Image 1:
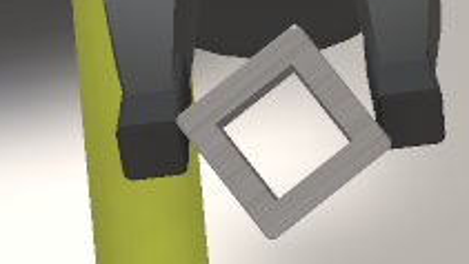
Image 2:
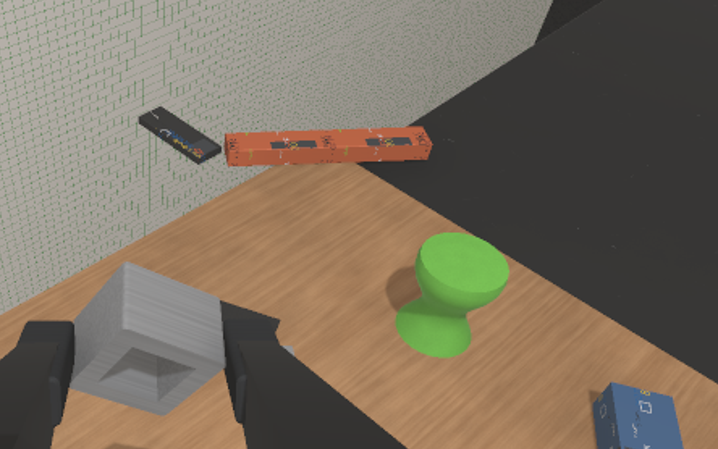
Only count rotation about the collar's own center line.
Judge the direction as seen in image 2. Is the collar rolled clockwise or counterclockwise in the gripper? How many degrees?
32 deg clockwise
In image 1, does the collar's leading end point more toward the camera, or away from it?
toward
